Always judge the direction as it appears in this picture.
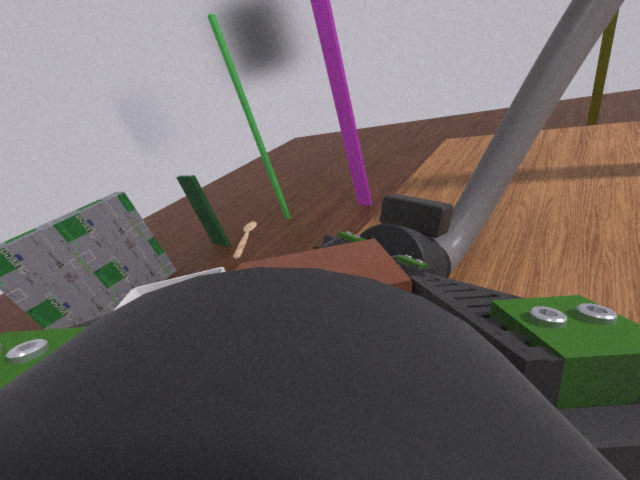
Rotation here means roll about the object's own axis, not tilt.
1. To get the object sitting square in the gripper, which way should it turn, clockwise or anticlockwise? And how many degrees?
7° clockwise
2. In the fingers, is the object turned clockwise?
No
